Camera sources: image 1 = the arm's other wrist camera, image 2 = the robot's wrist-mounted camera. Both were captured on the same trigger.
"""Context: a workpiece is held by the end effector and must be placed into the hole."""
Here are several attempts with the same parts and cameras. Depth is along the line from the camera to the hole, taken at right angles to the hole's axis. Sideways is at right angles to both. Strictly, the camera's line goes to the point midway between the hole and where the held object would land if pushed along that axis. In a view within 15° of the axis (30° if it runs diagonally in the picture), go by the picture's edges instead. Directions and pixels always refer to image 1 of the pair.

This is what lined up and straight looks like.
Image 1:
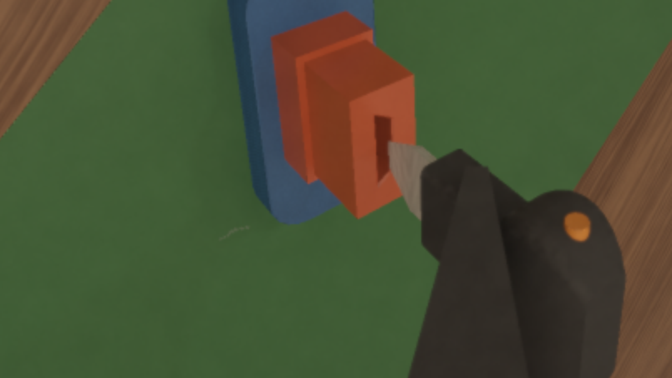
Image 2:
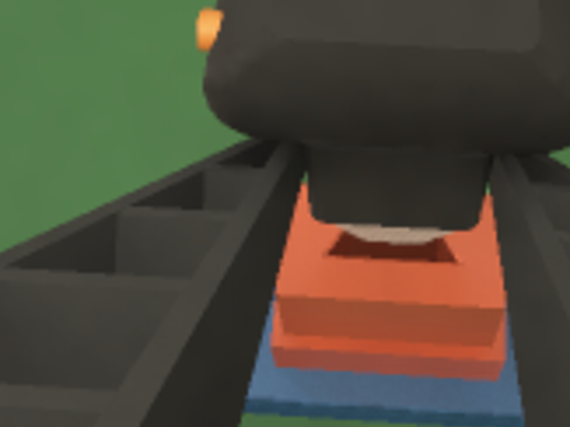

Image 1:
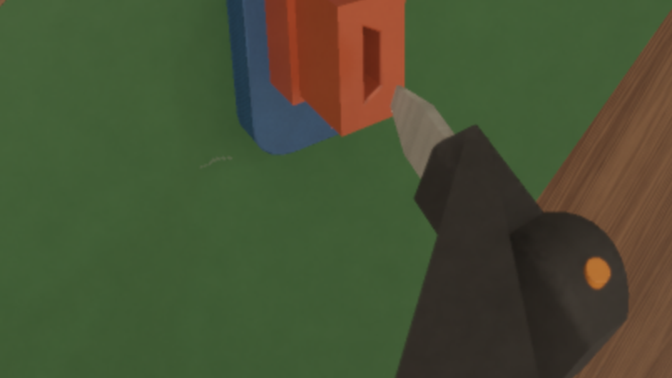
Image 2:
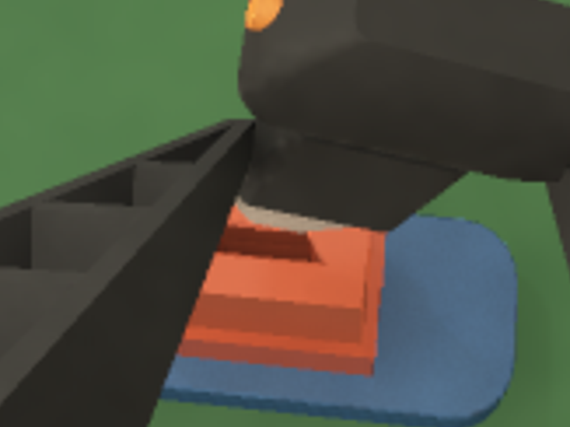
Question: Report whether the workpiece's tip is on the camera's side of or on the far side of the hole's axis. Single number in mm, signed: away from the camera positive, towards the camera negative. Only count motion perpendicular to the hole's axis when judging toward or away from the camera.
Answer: 2.4
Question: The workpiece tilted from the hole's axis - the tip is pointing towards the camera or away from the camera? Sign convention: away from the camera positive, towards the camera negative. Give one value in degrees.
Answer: -18
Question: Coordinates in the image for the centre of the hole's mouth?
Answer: [373, 62]

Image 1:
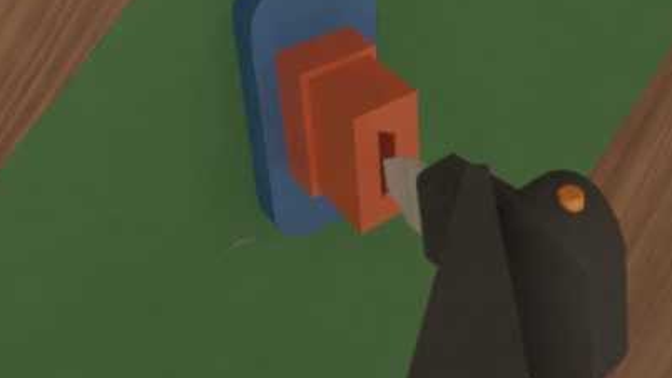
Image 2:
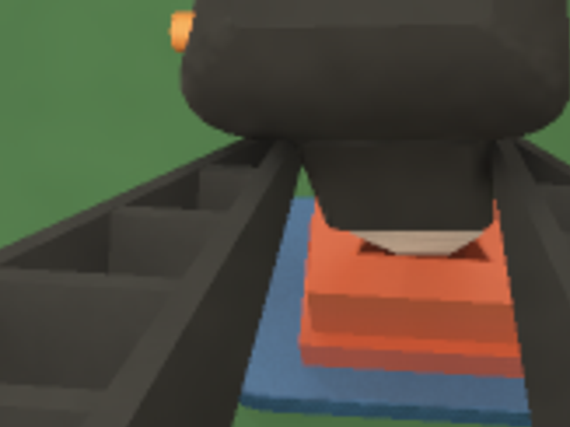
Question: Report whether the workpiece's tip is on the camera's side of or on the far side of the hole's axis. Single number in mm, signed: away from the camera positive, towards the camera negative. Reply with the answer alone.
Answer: -1.2
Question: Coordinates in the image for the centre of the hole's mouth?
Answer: [388, 163]
